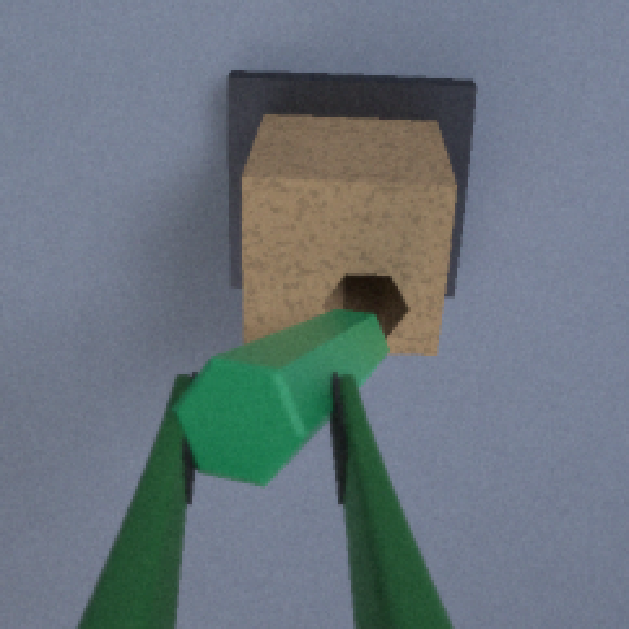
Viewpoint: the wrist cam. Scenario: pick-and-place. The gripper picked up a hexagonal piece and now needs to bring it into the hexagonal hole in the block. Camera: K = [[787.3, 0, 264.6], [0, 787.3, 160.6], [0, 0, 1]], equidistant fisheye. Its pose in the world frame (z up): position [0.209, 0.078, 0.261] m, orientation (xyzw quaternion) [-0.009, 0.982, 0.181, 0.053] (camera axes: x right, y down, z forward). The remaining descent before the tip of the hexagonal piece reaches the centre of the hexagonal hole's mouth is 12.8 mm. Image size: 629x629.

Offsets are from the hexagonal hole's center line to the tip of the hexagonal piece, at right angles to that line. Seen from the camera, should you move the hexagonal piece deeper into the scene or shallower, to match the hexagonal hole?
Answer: Shallower
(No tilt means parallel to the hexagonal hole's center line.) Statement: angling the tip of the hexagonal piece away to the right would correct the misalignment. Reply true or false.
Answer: false
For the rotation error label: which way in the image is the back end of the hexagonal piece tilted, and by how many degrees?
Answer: Left, 9°
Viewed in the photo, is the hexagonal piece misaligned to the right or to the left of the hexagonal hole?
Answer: Left
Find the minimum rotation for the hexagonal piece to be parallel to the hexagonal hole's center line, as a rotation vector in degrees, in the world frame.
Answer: [-26, -11, 0]
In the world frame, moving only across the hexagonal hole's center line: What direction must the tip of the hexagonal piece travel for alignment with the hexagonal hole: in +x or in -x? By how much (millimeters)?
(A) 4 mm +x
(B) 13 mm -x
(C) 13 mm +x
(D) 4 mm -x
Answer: D
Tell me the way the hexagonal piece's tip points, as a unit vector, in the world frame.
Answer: [-0.18, 0.44, -0.88]
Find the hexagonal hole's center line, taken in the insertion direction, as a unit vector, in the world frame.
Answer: [0.00, 0.00, -1.00]
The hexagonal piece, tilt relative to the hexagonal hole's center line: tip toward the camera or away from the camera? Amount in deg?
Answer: 27° away
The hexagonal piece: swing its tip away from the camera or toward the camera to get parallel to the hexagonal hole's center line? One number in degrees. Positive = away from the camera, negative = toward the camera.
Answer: -27
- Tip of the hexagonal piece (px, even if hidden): (351, 344)
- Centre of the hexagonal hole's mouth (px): (366, 307)
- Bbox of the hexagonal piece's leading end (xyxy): [319, 313, 384, 375]
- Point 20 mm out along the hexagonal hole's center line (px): (366, 344)
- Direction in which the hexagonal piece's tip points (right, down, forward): [0.28, 0.11, 0.96]
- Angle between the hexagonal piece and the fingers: 30°
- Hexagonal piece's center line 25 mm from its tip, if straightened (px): (350, 395)
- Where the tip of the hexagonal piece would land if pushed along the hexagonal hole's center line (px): (352, 321)
